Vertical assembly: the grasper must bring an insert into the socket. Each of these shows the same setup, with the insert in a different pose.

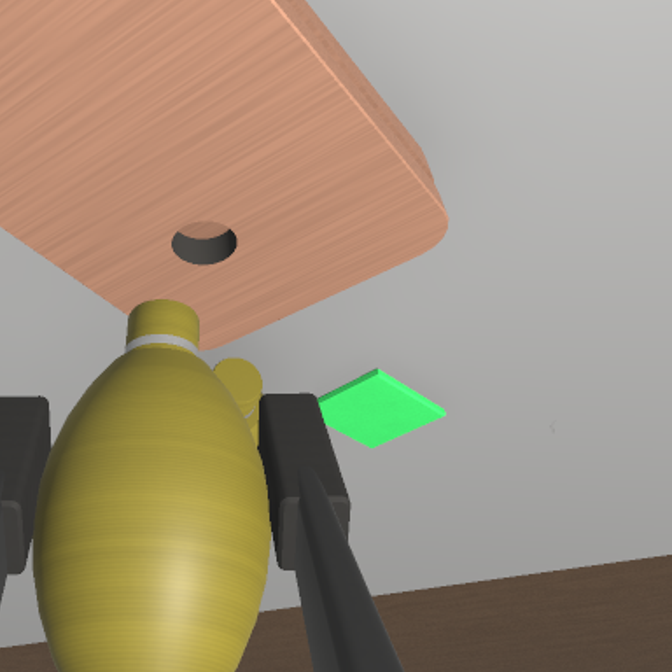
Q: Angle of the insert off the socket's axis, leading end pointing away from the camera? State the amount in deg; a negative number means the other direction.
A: -4

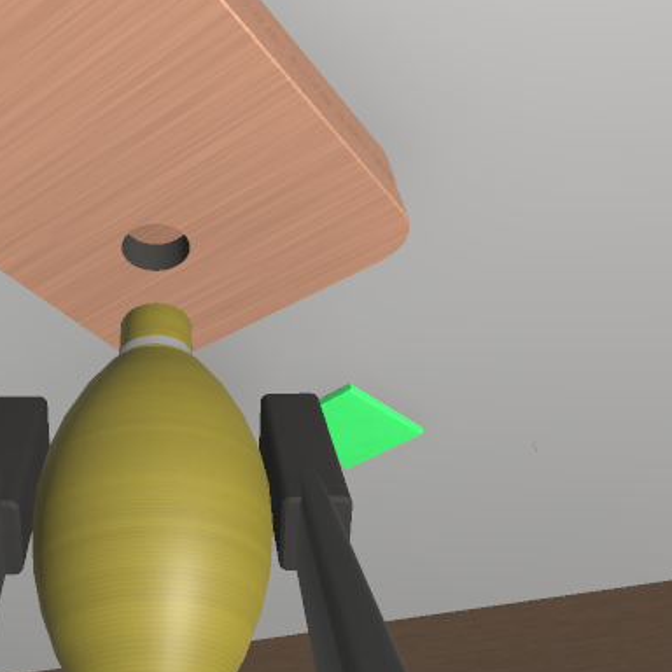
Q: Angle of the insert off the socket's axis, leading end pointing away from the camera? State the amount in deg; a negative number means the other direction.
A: 0

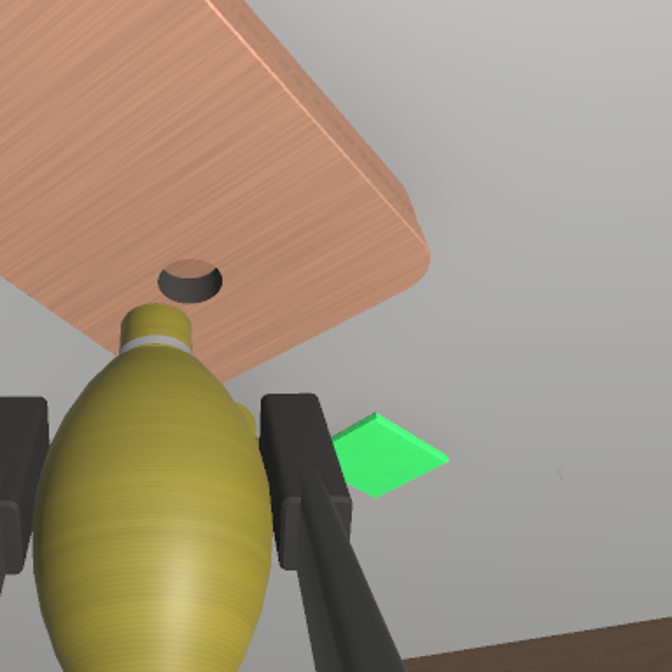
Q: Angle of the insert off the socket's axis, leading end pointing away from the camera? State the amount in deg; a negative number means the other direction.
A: -3

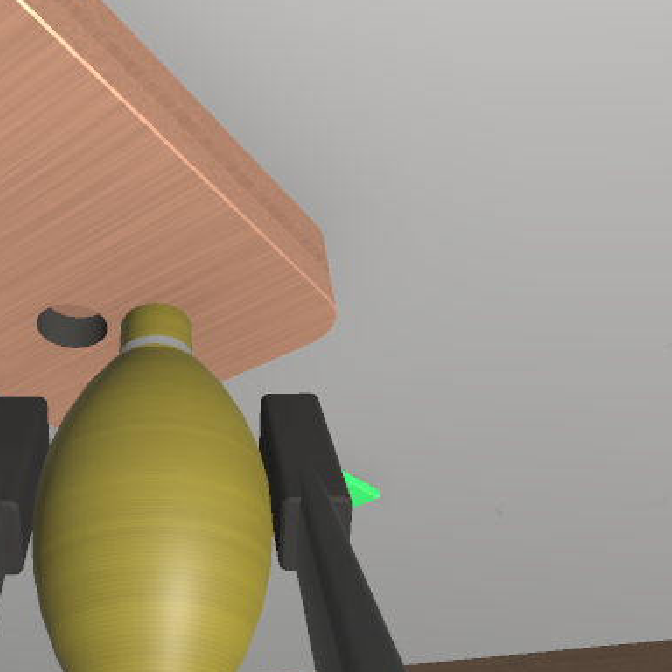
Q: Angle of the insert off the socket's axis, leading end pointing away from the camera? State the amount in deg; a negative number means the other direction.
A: 0

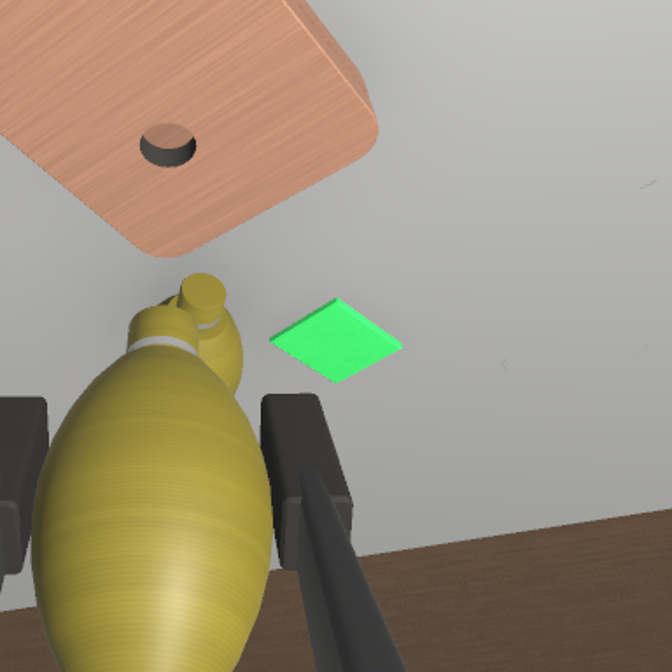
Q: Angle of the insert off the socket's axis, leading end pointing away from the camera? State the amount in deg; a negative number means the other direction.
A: 2

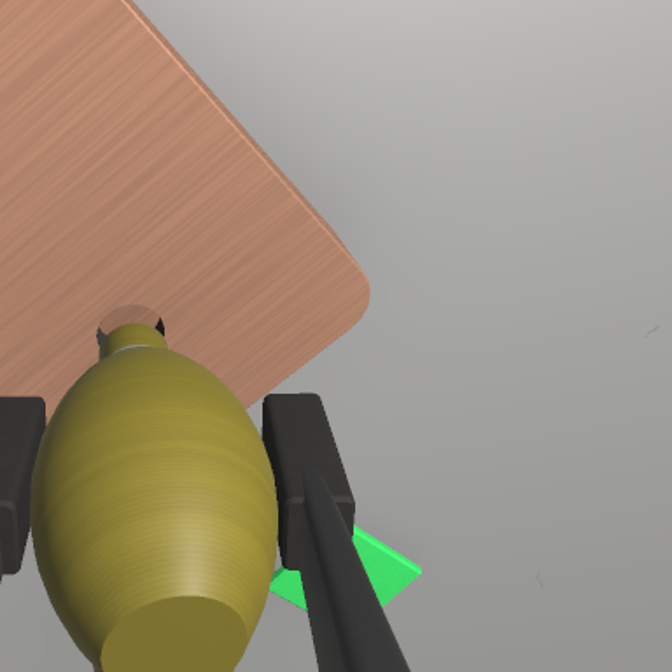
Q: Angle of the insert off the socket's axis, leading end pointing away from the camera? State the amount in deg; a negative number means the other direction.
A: 0

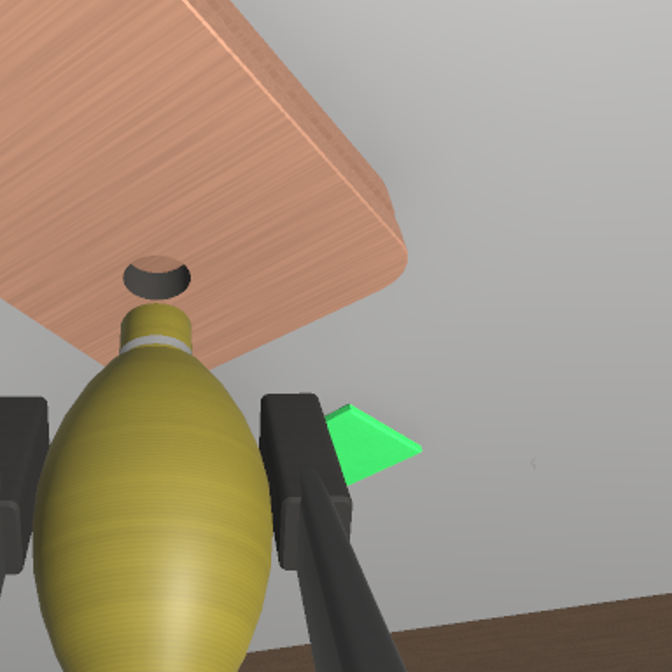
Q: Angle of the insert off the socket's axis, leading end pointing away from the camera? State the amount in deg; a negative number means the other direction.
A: 0

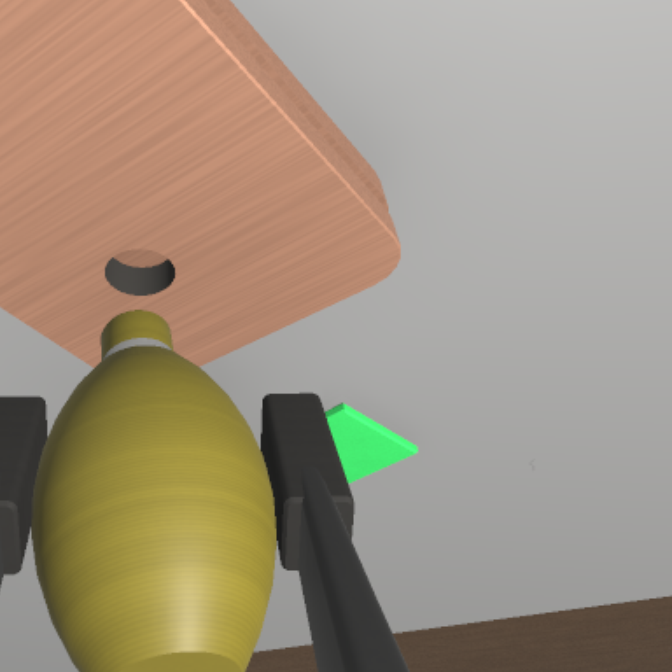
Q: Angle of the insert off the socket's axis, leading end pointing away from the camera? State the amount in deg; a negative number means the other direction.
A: 8
